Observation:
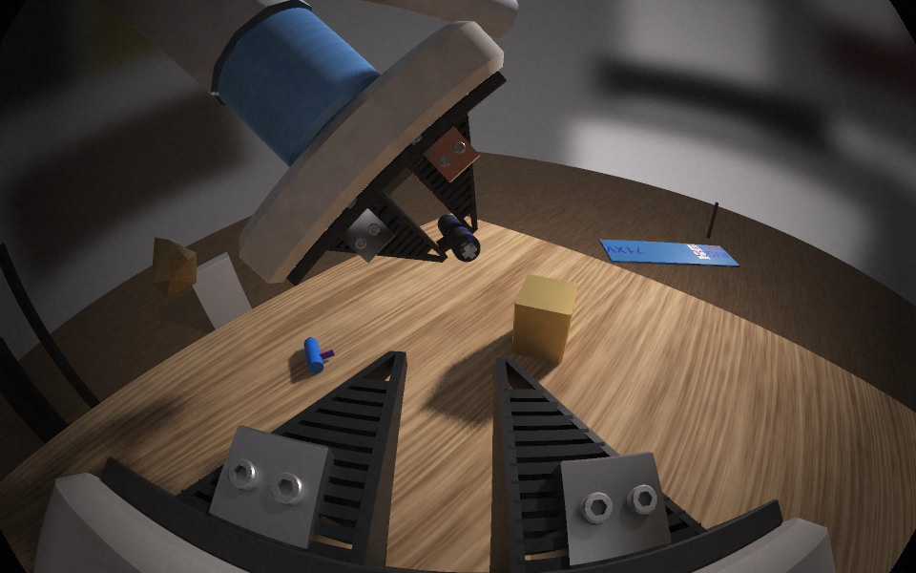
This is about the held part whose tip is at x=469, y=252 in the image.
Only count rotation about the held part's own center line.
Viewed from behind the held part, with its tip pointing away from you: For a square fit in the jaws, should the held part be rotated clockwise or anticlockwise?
Clockwise
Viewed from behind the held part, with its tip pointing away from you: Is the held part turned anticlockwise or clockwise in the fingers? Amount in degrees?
Anticlockwise, 9°
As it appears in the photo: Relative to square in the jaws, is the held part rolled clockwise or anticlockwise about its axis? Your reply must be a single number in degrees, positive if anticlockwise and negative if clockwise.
-9
